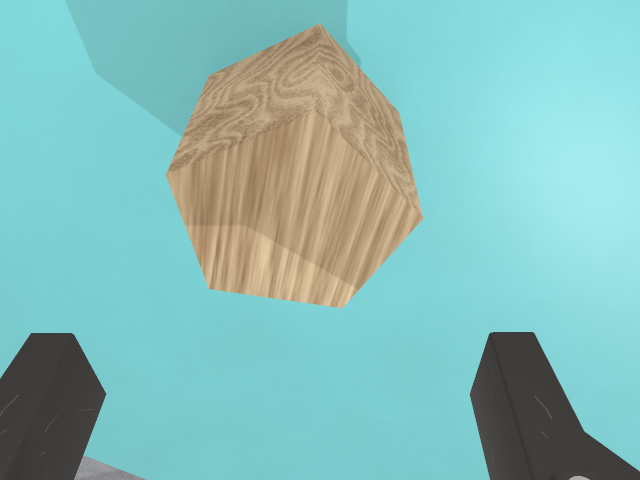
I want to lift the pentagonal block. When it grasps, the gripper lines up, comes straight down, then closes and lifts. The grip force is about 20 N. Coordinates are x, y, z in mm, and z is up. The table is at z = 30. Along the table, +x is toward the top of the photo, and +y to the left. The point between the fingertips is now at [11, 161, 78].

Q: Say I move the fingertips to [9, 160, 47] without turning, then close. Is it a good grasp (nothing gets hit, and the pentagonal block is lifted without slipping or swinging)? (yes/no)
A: no
